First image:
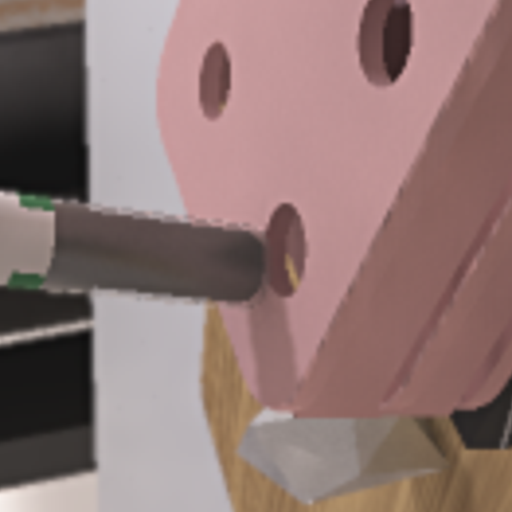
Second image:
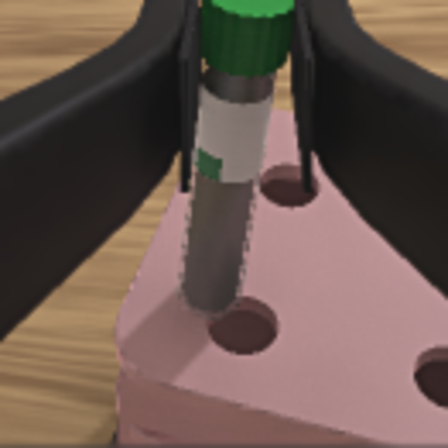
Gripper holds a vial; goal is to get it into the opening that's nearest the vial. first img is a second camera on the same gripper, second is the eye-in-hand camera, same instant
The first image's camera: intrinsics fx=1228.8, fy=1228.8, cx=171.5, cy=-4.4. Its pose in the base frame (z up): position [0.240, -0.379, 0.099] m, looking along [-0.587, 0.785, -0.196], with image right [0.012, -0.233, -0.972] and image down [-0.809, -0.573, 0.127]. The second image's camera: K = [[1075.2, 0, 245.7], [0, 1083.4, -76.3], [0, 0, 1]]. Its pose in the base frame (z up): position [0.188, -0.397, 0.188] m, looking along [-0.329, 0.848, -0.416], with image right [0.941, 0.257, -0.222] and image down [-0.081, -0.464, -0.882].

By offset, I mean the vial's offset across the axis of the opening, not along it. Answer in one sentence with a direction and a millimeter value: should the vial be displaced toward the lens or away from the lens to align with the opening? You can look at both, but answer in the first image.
It should be displaced 7.2 mm toward the lens.
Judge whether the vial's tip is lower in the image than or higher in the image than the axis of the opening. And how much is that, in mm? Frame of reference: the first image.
Lower, 2.3 mm
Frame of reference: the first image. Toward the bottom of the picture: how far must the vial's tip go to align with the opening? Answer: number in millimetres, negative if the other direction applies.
-2.3
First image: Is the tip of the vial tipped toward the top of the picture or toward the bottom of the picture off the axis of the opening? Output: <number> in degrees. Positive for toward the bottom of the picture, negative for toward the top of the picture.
+4.4
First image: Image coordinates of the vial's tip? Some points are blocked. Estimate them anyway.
(255, 268)
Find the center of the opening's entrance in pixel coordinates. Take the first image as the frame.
(284, 250)
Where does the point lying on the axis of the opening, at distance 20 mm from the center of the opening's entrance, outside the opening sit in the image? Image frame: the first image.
(131, 244)
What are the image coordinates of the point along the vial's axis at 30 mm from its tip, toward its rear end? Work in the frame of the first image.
(29, 241)
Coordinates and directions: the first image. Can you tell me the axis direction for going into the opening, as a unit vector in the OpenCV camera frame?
[0.93, 0.10, 0.35]
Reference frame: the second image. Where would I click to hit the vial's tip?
(208, 296)
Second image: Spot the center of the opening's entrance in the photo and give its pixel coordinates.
(243, 324)
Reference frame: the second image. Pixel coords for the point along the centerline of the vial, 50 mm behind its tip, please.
(244, 39)
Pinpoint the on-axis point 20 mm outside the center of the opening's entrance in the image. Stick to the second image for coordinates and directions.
(249, 232)
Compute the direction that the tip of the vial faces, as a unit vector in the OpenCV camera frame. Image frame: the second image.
[-0.12, 0.88, 0.46]
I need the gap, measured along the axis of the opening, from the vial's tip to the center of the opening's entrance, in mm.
0.5 mm
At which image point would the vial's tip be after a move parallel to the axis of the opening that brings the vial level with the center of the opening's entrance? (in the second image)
(208, 298)
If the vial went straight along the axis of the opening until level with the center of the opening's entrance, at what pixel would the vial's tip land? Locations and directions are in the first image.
(259, 268)
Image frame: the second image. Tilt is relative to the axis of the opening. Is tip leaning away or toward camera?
toward
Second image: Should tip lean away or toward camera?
away
